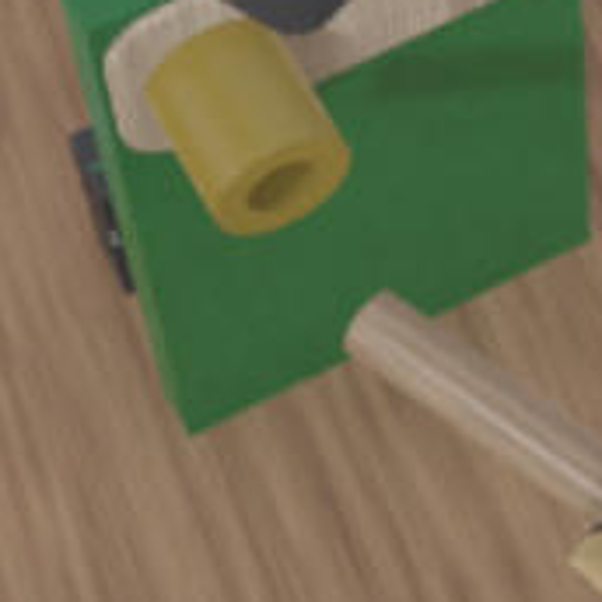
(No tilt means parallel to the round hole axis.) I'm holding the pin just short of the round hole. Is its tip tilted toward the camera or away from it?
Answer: Toward the camera.
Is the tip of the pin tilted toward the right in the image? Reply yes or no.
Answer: no
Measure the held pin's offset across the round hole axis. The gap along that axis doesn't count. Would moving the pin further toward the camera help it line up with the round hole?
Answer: No
